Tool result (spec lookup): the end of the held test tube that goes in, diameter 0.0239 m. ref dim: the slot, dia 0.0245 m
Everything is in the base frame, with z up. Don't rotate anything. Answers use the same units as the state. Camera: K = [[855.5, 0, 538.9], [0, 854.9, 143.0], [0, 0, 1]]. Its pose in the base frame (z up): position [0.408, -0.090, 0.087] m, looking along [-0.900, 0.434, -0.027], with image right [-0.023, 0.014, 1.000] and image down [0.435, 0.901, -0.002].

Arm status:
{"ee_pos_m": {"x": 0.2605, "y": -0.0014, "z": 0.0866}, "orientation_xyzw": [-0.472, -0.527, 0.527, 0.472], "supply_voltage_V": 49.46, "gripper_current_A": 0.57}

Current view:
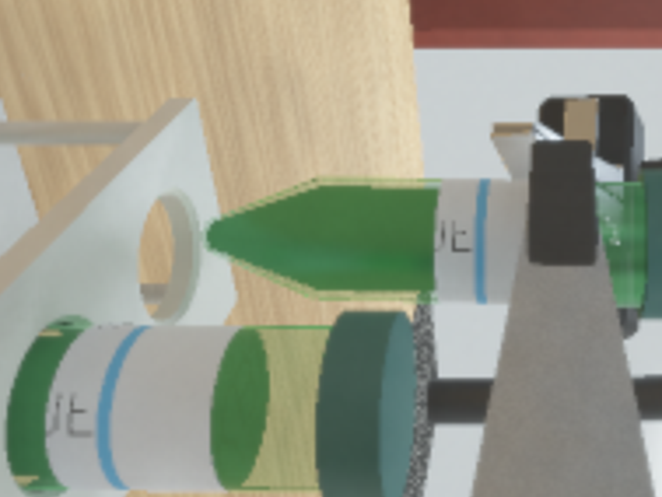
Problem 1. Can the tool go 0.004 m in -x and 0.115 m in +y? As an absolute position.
{"x": 0.2565, "y": 0.1136, "z": 0.0866}
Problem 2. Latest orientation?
[-0.472, -0.527, 0.527, 0.472]
